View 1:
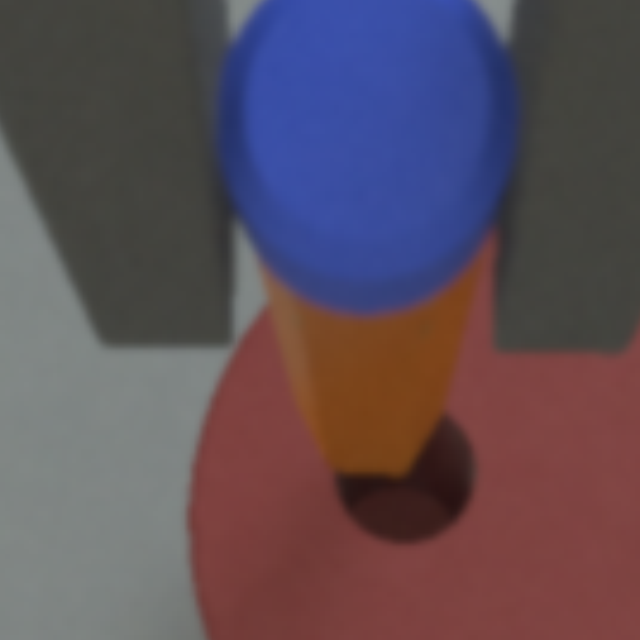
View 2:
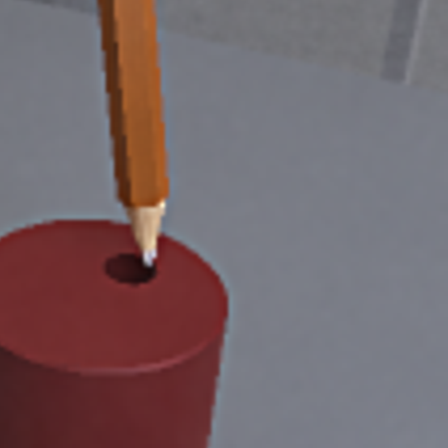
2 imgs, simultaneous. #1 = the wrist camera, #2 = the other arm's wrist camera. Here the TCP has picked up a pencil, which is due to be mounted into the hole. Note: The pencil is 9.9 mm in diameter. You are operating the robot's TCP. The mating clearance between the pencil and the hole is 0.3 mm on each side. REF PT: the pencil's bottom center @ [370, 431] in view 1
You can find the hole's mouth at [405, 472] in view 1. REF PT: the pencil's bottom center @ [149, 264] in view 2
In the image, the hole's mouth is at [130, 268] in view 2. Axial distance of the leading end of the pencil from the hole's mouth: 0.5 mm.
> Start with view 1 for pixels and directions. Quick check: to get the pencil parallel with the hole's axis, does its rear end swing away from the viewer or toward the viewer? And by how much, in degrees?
Away, 10 degrees
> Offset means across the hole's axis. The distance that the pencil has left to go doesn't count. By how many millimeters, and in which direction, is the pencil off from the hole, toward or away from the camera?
2.7 mm away from the camera
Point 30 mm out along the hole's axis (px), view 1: [418, 325]
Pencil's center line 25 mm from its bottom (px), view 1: [370, 382]
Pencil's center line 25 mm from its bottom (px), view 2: [138, 146]
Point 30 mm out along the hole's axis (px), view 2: [144, 131]
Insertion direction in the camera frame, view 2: [-0.05, 0.86, 0.51]
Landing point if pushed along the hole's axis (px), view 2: [148, 266]
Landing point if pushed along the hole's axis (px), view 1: [370, 433]
